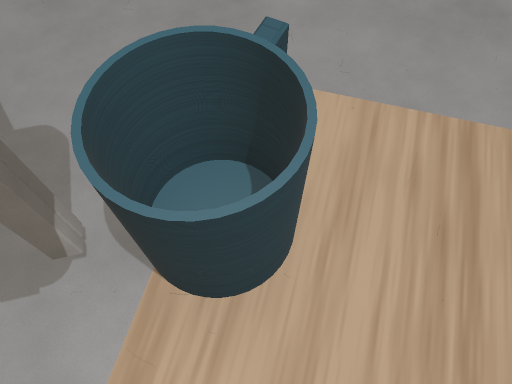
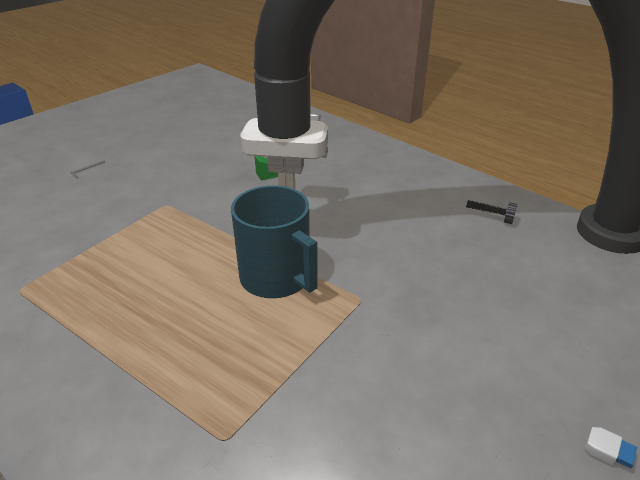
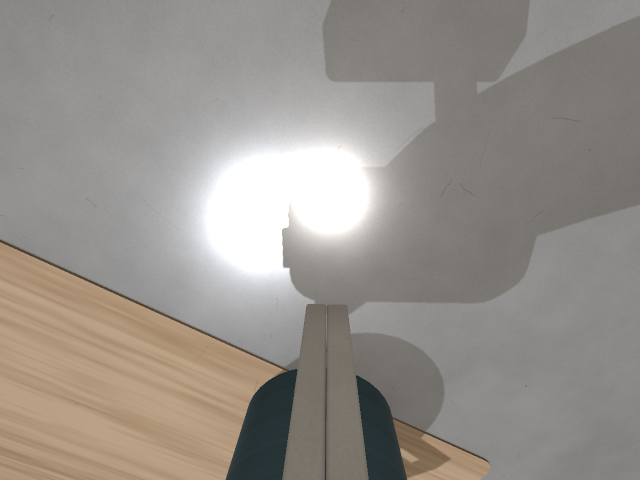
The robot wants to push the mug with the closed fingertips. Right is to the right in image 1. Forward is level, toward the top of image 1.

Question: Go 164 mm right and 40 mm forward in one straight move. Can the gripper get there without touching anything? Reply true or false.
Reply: false
